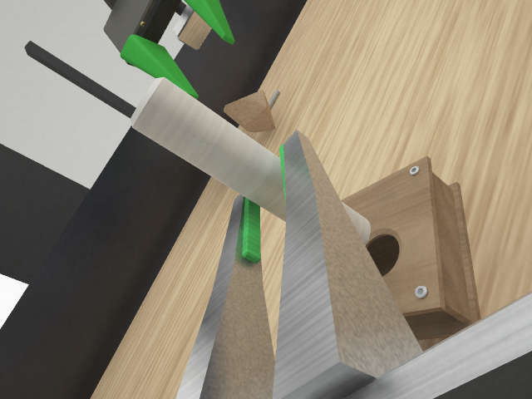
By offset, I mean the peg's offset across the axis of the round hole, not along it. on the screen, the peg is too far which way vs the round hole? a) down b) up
b
